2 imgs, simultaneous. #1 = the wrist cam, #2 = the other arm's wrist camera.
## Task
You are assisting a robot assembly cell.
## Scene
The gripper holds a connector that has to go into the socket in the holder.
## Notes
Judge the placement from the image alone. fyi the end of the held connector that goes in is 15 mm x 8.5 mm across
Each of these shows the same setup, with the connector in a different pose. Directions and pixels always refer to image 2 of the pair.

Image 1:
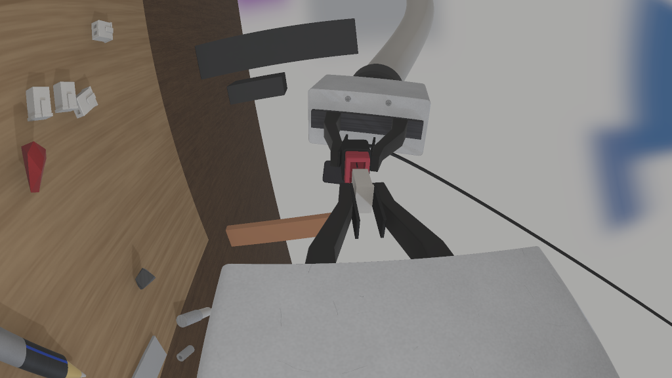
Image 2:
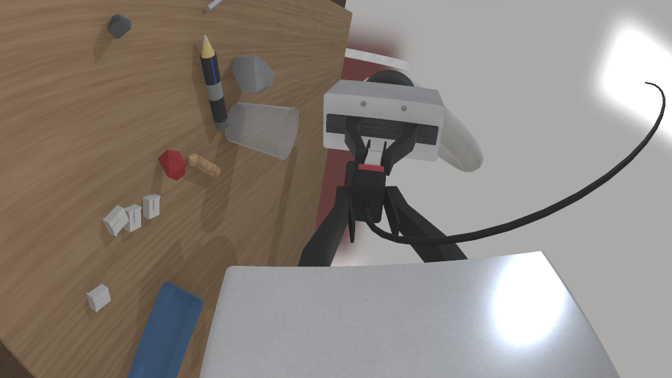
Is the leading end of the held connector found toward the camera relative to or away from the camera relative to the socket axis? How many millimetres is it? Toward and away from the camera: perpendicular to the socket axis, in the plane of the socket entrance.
Away, 1.9 mm
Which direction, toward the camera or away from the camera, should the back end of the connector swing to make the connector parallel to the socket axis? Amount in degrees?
0°
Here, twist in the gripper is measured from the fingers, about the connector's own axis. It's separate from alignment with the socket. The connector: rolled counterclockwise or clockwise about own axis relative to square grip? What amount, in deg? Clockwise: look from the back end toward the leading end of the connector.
0°
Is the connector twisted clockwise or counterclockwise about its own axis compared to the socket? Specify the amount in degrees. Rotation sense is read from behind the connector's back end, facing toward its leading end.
0°
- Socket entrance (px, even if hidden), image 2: [369, 180]
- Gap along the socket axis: 10.9 mm

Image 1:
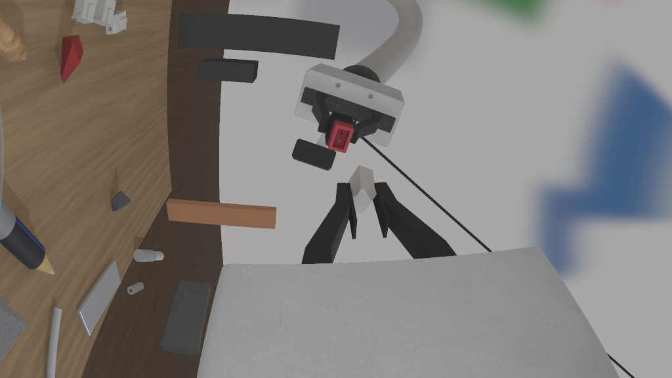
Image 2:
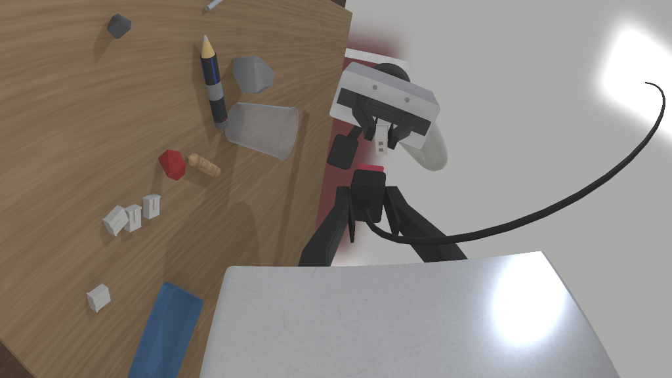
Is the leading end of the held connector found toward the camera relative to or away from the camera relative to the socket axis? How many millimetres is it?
Away, 4.9 mm
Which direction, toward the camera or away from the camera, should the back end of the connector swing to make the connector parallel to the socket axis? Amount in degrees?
Away, 11°
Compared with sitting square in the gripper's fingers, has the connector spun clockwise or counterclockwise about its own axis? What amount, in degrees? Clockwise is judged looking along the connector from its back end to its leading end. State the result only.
Clockwise, 23°
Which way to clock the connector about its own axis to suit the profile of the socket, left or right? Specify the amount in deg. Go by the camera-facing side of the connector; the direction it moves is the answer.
Right, 7°
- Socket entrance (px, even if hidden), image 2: [369, 180]
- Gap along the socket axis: 60.4 mm

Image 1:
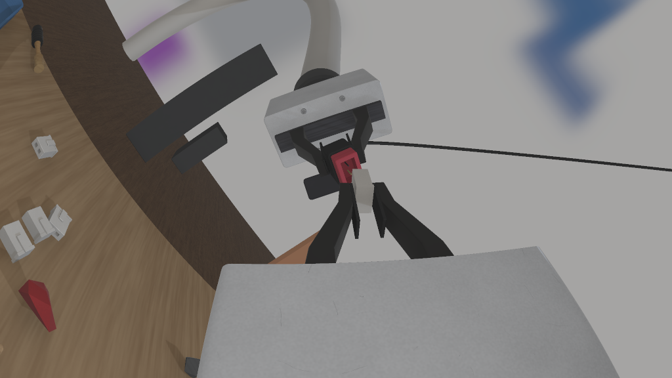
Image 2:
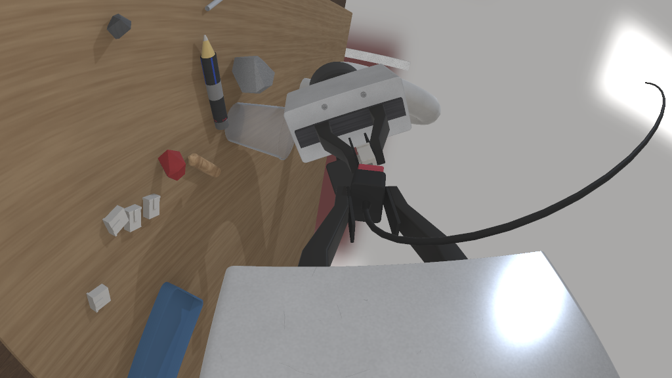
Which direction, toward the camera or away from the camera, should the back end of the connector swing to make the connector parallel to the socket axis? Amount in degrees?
0°
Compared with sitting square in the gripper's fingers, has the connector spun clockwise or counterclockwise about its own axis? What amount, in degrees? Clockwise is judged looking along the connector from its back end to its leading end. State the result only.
0°
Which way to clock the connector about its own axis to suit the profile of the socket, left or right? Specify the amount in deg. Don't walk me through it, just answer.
Right, 18°
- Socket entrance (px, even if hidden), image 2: [369, 180]
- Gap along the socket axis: 13.3 mm

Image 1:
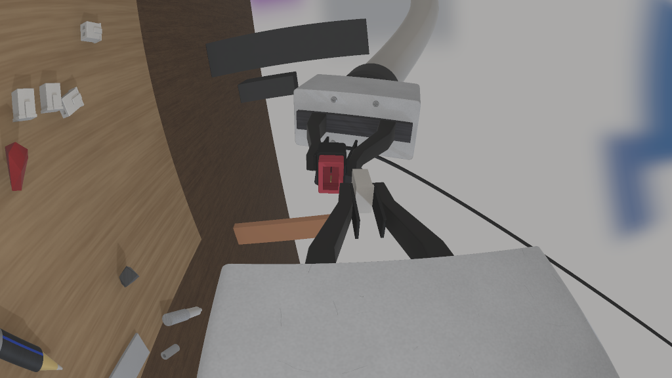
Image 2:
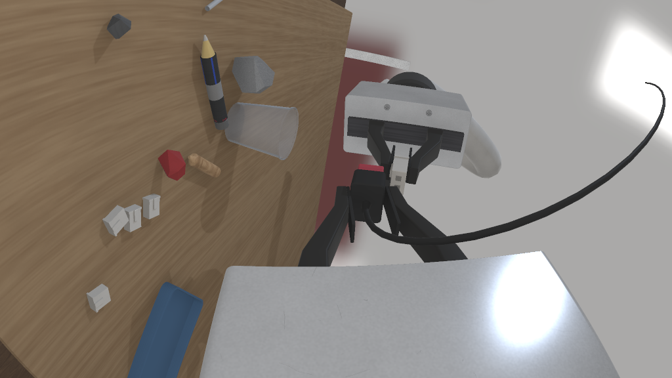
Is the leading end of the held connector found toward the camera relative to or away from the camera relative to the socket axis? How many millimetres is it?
Away, 0.4 mm
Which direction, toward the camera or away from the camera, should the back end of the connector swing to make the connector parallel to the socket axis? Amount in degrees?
Toward, 1°
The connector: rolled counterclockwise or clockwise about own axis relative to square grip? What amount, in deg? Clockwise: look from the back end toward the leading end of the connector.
0°
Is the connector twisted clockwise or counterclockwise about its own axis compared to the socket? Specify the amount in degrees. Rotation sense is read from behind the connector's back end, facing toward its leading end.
0°
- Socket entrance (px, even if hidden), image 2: [369, 180]
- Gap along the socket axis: 0.5 mm

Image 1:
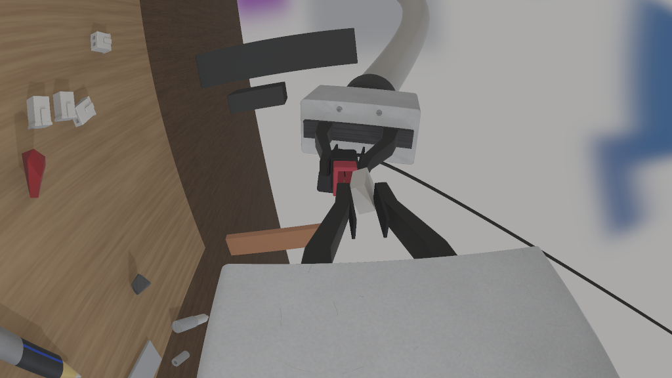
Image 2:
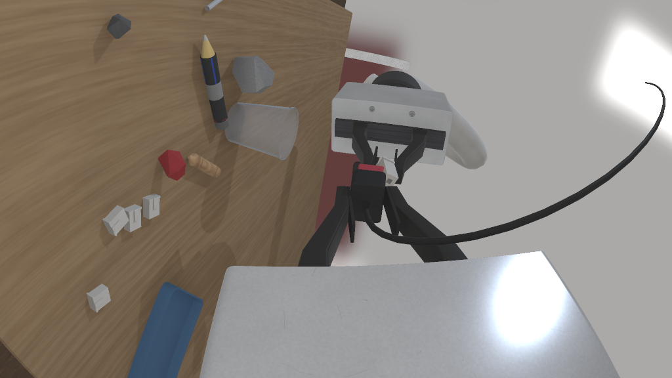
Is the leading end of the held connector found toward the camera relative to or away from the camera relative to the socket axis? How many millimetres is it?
Away, 8.9 mm
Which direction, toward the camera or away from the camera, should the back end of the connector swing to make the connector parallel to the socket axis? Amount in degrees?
Away, 3°
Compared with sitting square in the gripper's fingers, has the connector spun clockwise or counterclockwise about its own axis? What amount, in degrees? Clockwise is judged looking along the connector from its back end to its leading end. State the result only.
Counterclockwise, 25°
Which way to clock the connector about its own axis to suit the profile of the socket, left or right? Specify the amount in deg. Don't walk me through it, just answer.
Left, 24°
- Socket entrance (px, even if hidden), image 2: [369, 180]
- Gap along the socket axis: 12.3 mm

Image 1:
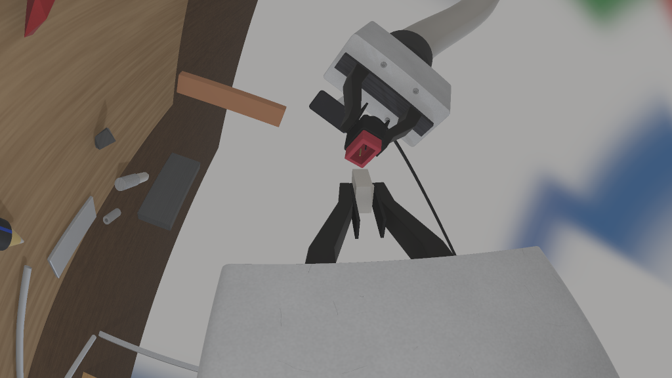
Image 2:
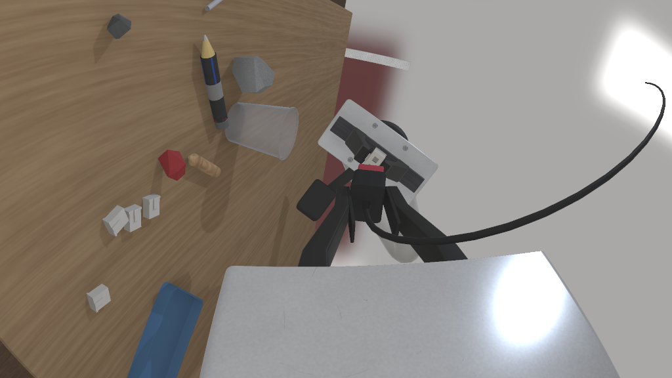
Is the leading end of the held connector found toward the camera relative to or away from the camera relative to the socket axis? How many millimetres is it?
0.0 mm
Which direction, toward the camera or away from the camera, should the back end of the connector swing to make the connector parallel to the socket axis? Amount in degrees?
Toward, 20°
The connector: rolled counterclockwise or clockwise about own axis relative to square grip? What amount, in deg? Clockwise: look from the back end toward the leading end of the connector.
0°
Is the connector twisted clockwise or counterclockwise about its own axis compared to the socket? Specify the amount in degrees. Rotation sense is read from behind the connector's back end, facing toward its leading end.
Counterclockwise, 30°
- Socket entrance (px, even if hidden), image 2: [369, 180]
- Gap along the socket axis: 21.4 mm
